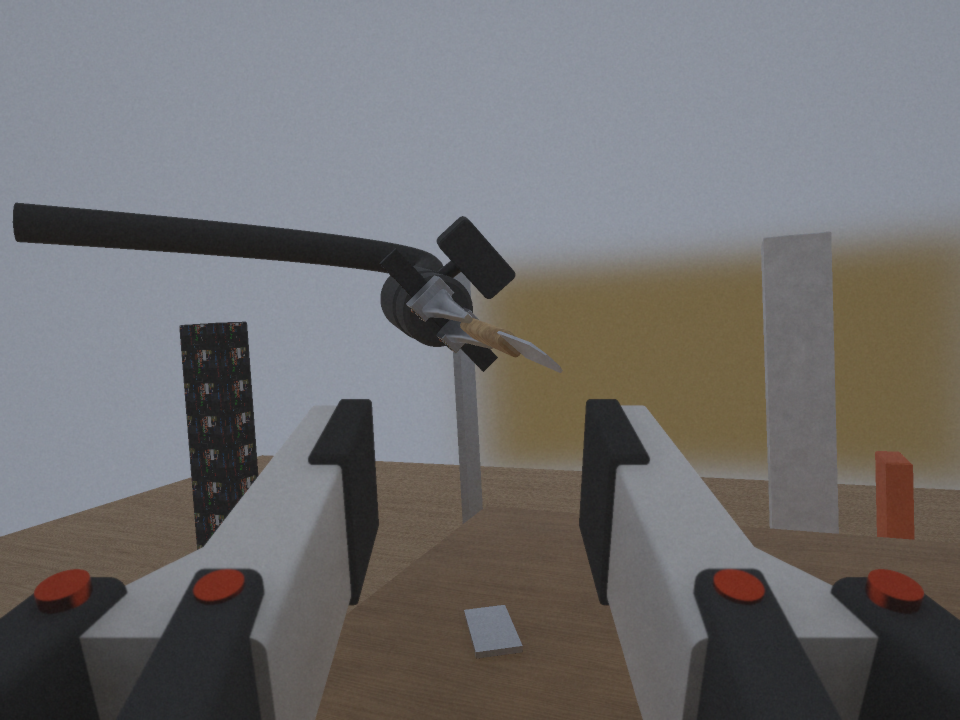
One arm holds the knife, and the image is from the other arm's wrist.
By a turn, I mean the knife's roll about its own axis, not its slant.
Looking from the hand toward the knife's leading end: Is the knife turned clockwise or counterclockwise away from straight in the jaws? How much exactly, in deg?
Clockwise, 6 deg

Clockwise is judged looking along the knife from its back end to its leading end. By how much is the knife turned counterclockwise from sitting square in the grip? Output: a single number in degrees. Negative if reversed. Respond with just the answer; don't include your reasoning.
-6

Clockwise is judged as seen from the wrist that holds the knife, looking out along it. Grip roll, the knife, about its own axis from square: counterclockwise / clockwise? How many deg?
Clockwise, 6 deg
